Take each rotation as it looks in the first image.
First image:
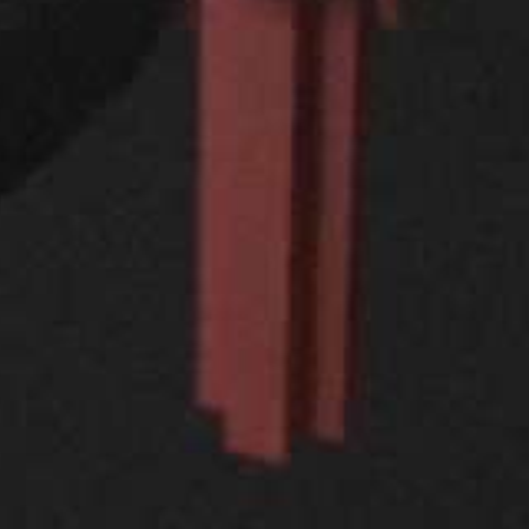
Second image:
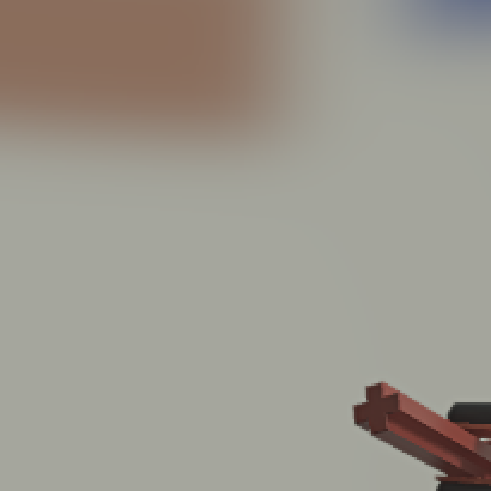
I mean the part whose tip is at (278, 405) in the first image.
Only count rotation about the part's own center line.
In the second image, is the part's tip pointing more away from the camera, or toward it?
toward
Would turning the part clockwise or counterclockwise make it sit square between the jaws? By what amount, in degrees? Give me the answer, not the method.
counterclockwise, 17.8°
